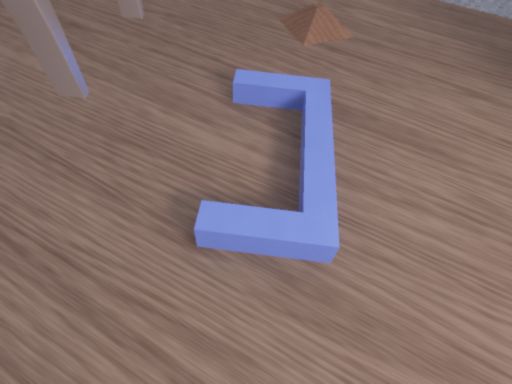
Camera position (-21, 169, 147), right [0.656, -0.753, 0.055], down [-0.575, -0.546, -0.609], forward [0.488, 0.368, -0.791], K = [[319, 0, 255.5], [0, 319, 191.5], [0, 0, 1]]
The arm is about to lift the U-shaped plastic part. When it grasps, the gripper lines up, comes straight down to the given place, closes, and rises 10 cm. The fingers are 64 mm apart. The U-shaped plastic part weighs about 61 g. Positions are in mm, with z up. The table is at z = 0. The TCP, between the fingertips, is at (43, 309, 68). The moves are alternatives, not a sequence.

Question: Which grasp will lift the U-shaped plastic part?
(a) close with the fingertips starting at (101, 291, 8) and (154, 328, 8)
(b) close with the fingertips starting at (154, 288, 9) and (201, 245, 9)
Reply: (a)

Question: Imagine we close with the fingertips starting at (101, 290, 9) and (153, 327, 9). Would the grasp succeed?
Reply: Yes.

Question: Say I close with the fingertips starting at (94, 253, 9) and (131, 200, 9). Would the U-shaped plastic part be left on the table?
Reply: No

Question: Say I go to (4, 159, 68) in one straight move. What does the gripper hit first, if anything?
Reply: Nothing

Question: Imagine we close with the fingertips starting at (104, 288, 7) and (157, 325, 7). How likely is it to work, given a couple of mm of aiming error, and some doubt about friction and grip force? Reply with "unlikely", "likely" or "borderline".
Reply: likely

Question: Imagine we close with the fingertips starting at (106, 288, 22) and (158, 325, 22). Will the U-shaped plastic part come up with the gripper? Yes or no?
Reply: No

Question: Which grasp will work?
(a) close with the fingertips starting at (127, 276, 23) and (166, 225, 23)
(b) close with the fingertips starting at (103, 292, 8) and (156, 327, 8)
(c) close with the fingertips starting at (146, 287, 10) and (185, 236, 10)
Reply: (b)

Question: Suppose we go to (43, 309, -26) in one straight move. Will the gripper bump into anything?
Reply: Yes.

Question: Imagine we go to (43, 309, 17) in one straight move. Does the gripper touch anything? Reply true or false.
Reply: false
